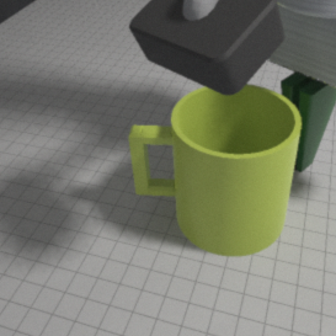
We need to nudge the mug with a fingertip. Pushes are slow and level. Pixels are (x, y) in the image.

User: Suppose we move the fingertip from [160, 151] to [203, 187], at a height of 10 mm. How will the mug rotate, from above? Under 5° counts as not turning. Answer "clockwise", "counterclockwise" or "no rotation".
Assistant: no rotation
